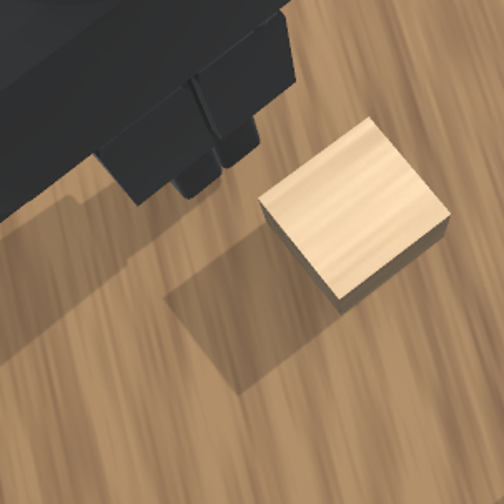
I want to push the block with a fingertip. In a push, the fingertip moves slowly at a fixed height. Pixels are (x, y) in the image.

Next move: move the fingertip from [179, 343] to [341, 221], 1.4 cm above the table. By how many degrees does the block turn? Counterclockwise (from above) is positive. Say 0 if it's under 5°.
0
